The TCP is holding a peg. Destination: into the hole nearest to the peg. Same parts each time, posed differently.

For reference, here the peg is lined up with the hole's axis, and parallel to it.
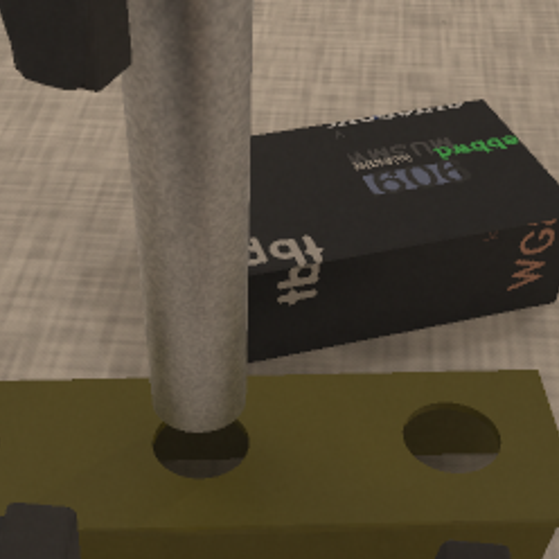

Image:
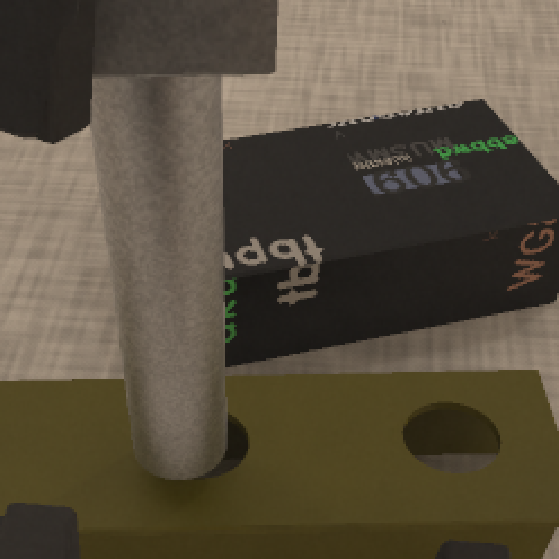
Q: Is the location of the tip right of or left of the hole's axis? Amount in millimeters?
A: left, 3.5 mm
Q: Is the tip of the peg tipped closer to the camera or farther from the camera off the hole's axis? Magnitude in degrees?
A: farther, 1°
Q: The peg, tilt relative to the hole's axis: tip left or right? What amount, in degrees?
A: 0°
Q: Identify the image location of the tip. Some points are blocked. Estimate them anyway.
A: (180, 444)
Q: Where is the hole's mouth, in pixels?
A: (200, 442)
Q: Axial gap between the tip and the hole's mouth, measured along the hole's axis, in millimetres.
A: 4.4 mm
